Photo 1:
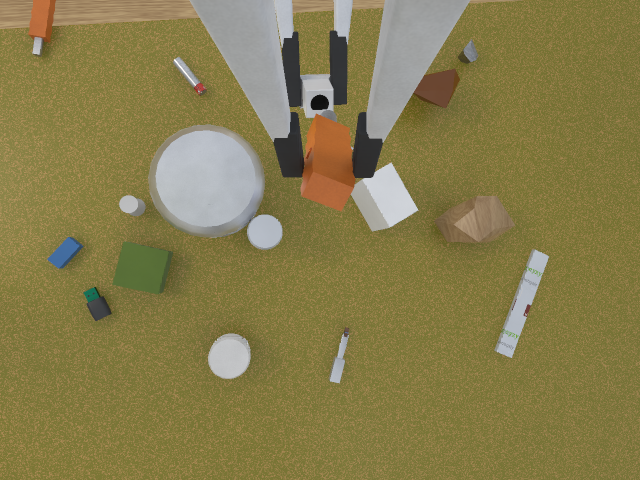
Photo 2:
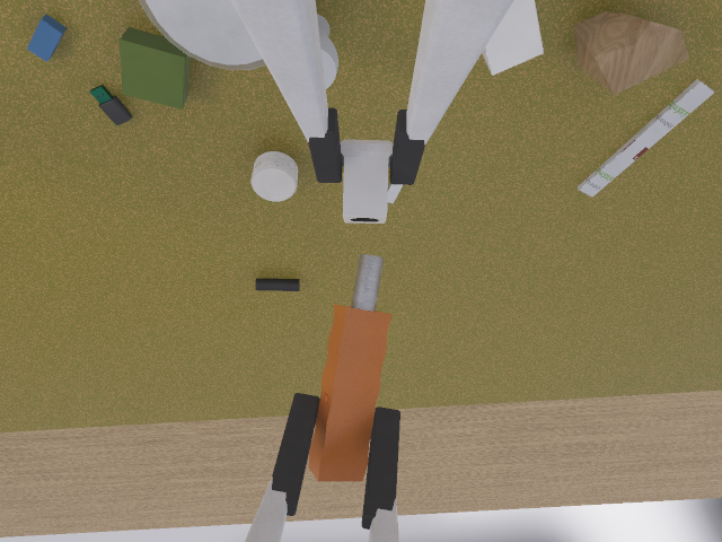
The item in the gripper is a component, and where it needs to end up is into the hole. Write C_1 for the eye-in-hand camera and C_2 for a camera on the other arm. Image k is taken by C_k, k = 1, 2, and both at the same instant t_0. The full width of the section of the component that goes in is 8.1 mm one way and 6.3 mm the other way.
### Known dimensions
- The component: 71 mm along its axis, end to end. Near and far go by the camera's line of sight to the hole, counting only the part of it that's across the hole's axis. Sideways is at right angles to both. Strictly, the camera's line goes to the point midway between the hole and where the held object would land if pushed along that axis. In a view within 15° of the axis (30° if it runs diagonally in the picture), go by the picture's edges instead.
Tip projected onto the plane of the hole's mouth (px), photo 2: (372, 221)
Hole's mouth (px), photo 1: (319, 104)
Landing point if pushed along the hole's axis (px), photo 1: (325, 110)
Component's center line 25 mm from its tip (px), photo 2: (359, 331)
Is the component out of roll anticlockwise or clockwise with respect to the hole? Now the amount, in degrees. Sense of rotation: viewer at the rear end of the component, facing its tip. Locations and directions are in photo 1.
24 deg clockwise
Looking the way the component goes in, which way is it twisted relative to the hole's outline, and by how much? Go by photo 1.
Clockwise, 24°
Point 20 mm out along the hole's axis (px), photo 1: (325, 118)
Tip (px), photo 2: (371, 256)
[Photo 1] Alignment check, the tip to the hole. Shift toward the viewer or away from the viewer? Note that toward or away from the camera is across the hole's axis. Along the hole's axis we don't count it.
Toward
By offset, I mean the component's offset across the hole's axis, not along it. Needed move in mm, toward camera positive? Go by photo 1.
4 mm
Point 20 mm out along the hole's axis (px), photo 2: (363, 282)
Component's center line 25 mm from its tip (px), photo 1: (328, 138)
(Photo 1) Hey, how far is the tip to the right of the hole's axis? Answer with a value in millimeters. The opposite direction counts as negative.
+1
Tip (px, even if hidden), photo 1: (328, 118)
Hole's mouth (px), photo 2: (364, 220)
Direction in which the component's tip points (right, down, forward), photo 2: [0.17, -0.99, 0.05]
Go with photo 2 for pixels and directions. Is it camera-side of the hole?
No.
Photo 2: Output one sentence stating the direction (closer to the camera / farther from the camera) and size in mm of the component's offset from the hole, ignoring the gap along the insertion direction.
The component is 3 mm farther from the camera.
